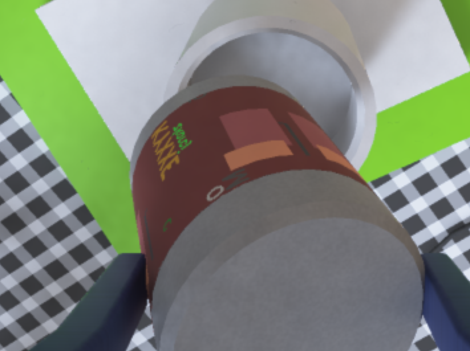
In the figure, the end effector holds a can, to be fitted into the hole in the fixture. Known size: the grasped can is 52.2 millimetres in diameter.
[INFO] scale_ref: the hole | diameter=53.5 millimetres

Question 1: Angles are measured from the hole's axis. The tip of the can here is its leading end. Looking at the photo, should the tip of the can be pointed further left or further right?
It should be pointed further right.
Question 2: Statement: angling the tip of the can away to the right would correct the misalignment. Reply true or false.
true
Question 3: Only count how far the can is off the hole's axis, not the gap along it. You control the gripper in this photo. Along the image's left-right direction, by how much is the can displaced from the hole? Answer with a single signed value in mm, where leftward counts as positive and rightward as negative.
+11.3 mm
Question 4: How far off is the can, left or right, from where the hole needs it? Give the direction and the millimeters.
11.3 mm left
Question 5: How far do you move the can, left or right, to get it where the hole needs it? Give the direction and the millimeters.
11.3 mm right
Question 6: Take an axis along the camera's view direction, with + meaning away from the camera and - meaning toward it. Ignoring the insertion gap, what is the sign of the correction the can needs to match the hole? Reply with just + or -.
-
